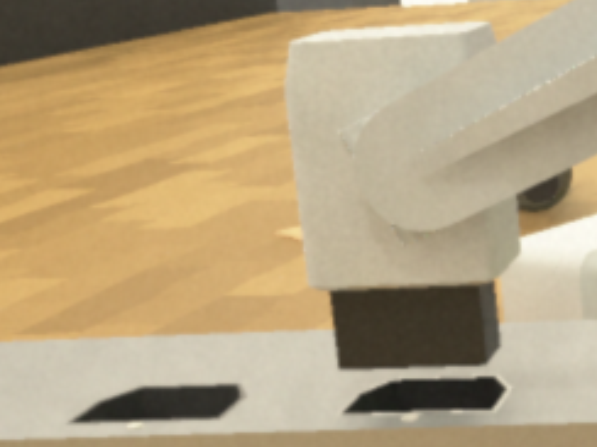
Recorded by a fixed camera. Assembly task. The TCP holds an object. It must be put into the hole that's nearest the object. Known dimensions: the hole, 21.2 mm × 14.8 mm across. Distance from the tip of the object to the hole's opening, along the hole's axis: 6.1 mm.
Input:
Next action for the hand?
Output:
It's lined up and straight, so push it straight in.

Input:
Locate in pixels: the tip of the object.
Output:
(426, 353)

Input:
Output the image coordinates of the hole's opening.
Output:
(430, 394)

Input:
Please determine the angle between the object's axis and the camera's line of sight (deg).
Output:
74

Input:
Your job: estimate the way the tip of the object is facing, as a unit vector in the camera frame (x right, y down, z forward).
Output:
[0.07, 0.98, 0.20]

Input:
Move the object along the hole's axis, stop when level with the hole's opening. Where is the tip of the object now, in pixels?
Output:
(430, 394)

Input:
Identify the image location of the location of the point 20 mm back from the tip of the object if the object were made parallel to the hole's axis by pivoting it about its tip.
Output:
(411, 212)
